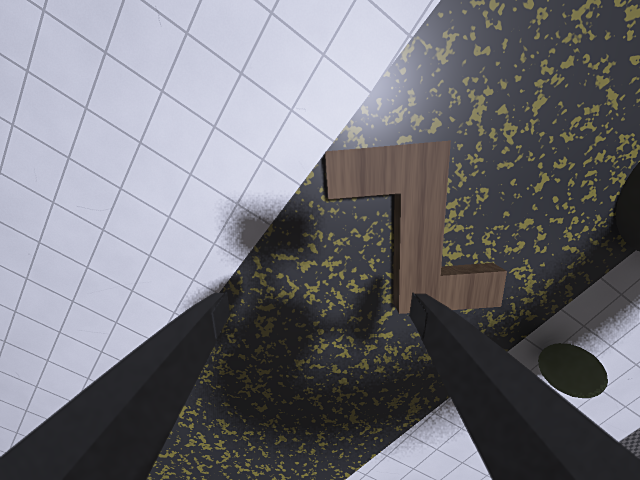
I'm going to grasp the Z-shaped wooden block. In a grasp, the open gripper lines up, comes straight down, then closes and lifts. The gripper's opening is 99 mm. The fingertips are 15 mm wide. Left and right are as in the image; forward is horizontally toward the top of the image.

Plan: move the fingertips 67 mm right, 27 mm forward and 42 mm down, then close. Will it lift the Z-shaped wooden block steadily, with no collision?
Yes

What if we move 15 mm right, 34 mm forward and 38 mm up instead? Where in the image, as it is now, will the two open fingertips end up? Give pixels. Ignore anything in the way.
[224, 280] and [500, 280]

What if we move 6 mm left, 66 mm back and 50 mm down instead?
[252, 339] and [372, 340]

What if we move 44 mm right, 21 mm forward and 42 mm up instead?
[304, 318] and [582, 318]

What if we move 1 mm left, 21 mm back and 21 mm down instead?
[243, 313] and [394, 313]

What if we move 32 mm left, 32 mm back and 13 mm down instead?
[190, 336] and [347, 336]

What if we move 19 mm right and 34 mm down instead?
[274, 276] and [420, 276]
